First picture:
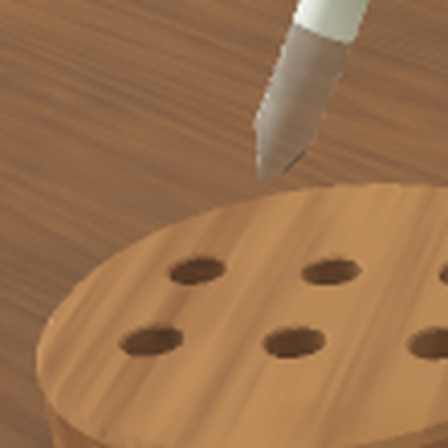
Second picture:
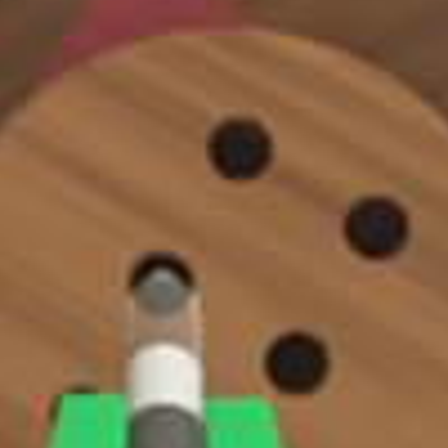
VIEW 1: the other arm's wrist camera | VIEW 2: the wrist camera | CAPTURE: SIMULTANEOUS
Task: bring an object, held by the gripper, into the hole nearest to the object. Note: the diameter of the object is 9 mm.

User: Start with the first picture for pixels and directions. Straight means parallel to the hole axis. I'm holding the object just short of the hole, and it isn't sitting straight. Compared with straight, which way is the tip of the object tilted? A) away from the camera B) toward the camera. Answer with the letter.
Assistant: B
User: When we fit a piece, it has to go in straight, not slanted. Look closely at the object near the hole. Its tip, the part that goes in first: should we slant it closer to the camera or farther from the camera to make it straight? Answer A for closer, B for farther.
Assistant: B
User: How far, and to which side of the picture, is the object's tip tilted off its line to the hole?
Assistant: 29° to the left
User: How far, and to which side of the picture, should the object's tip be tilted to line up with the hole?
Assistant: 29° to the right
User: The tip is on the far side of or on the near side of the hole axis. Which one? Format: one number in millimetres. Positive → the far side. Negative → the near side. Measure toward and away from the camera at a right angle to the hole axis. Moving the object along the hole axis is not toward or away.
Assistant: 1
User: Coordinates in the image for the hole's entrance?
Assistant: (295, 340)
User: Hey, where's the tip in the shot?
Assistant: (265, 181)
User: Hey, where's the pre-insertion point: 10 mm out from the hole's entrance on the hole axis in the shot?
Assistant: (286, 285)
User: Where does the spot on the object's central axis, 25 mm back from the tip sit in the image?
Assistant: (323, 29)
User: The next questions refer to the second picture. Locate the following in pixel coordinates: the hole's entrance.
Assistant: (160, 284)
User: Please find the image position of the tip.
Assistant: (162, 278)
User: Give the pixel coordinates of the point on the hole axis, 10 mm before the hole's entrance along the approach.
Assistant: (158, 283)
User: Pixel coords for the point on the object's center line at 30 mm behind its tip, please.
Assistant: (163, 401)
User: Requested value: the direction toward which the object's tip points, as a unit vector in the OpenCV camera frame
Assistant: [0.02, -0.43, 0.90]
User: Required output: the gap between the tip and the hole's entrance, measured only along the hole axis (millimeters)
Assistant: 28 mm
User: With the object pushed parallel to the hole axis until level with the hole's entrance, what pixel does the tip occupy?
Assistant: (166, 282)
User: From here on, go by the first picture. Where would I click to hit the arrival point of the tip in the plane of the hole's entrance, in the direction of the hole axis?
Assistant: (292, 338)
